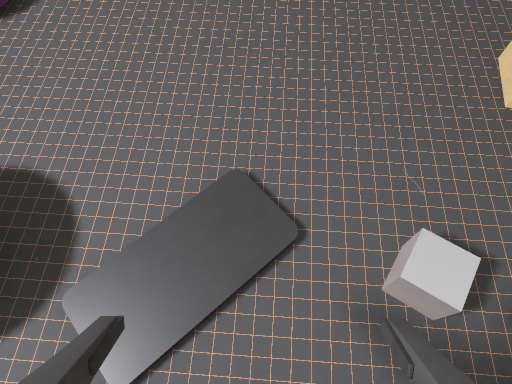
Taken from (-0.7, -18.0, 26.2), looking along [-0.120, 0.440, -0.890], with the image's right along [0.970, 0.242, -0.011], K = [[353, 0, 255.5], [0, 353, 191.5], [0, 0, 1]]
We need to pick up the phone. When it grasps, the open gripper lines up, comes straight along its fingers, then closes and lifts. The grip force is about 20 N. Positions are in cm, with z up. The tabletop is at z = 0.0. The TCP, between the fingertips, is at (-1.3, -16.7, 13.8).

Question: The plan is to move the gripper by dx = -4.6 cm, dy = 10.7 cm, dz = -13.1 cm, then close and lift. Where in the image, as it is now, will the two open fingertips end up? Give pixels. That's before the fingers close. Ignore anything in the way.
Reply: (180, 192) and (285, 193)

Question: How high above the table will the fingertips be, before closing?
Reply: 0.7 cm

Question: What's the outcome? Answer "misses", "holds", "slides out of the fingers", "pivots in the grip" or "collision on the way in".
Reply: slides out of the fingers
